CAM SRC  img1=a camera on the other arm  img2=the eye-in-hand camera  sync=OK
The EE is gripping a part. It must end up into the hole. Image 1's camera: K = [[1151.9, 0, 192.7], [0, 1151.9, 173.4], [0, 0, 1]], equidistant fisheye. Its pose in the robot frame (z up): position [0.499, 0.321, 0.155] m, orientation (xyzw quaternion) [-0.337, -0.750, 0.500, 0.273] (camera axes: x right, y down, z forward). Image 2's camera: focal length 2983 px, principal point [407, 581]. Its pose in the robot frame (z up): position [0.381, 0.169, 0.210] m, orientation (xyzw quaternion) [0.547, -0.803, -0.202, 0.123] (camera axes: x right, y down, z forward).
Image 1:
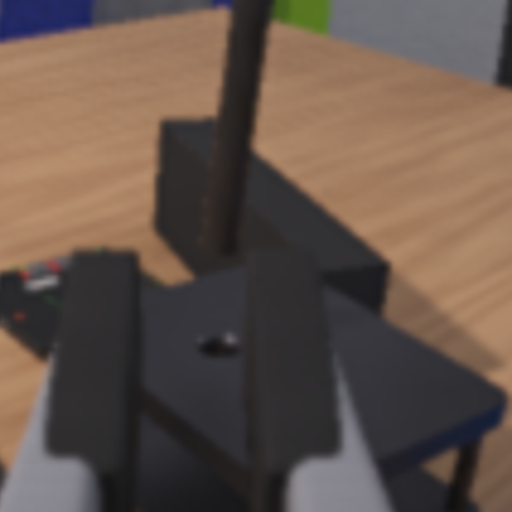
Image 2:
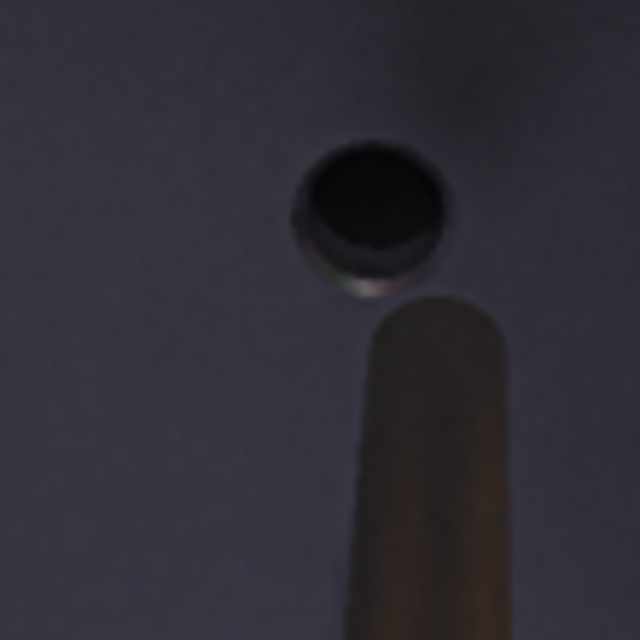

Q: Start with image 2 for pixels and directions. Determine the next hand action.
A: Swing the part's rear end 3° toward the viewer, pivoting on its leading end. Shift the part 0.43 cm to the left. Then slide it straight in.
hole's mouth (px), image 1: [219, 346]
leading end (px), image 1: [219, 248]
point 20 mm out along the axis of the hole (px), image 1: [227, 260]
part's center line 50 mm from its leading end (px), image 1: [251, 12]
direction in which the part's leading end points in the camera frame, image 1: [-0.12, 0.94, 0.33]
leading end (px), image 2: [438, 361]
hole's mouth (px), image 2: [374, 219]
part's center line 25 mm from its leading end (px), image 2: [429, 587]
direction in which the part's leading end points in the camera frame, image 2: [0.03, -0.50, 0.87]
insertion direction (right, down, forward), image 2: [0.02, -0.46, 0.89]
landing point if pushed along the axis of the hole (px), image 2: [442, 229]
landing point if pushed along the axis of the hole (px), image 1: [211, 336]
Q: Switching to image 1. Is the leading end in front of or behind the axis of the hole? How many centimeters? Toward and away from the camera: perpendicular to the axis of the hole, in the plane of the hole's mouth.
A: behind, 0.39 cm
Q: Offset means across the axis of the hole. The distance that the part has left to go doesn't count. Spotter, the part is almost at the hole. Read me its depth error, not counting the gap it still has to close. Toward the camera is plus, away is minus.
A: -3.9 mm
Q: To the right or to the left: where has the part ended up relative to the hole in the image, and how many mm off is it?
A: To the left, 1.8 mm
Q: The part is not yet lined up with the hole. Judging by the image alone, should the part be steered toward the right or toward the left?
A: Toward the right
